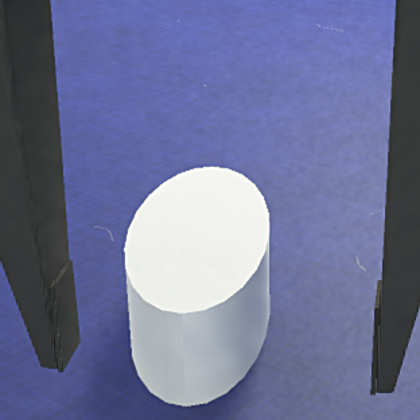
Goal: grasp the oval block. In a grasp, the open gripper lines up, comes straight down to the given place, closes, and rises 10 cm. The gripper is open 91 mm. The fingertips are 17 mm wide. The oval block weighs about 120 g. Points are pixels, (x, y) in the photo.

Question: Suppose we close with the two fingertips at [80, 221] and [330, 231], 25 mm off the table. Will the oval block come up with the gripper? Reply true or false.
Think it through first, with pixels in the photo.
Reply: Way in: clear.
The fingers overlap it by 9 mm from their tips.
Width at the pads: 45 mm
Once gripped, the pads press on it head-on.
Weight: about 120 g
Center of mass: [200, 272], 20 mm horizontally from the middle of where it's gripped
The pads can hold that.
Answer: true
